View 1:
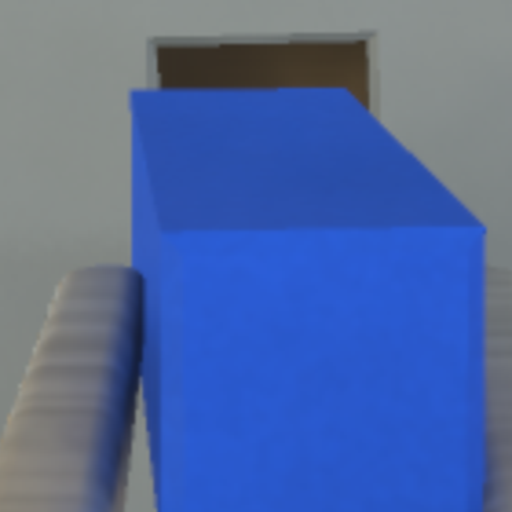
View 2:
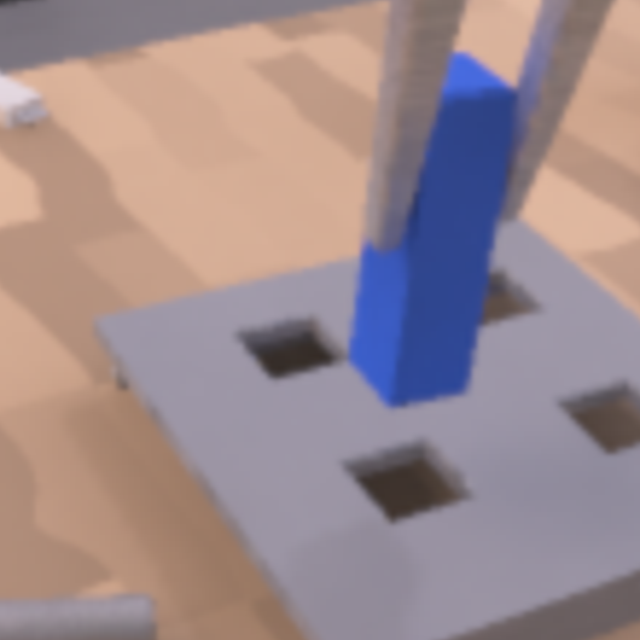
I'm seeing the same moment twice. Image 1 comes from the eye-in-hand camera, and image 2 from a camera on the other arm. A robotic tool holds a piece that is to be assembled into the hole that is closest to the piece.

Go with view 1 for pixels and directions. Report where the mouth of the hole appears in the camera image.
(265,150)
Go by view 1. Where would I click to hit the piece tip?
(237,192)
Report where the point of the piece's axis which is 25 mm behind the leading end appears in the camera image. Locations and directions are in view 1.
(267,260)
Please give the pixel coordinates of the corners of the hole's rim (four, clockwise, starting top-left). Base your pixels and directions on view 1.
(155,47), (368,41), (373,252), (161,258)
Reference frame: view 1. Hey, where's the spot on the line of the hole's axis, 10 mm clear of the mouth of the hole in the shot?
(267,168)
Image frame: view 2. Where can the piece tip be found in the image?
(406,380)
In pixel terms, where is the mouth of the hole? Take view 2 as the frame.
(409,478)
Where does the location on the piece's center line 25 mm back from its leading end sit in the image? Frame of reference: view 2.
(426,253)
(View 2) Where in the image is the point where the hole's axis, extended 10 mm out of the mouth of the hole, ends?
(413,433)
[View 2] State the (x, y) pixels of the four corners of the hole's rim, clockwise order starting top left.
(344,463), (426,439), (475,493), (391,519)
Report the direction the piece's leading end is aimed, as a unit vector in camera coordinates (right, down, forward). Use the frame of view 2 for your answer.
[-0.05, 0.82, 0.57]
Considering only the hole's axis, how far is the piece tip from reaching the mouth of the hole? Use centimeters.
2.20 cm
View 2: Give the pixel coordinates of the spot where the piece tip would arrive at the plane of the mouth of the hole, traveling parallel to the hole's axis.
(397,481)
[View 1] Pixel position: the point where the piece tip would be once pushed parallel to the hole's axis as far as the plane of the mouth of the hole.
(235,149)
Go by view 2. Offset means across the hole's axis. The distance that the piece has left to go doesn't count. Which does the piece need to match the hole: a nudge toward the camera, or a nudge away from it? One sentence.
It needs a nudge away from the camera.
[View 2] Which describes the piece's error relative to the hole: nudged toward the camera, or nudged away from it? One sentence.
It's nudged toward the camera.
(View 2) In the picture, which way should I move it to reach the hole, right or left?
right
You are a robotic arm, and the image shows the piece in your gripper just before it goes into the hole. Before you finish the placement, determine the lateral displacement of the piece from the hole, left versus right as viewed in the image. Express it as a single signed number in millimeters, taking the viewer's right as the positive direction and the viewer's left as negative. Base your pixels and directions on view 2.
-2.1 mm
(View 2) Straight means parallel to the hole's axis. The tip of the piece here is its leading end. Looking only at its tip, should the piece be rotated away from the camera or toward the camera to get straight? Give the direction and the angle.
Away from the camera, 1.7°
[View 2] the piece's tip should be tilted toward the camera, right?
no
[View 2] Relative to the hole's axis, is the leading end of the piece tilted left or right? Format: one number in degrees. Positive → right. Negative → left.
-3.4
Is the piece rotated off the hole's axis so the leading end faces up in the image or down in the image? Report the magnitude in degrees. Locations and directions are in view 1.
0.3 degrees up
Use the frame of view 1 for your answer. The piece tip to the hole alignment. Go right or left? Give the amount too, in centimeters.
0.24 cm right
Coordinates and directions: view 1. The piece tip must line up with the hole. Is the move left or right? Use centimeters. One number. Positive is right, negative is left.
0.24
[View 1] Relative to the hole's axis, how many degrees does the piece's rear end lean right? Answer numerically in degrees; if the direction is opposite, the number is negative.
3.8
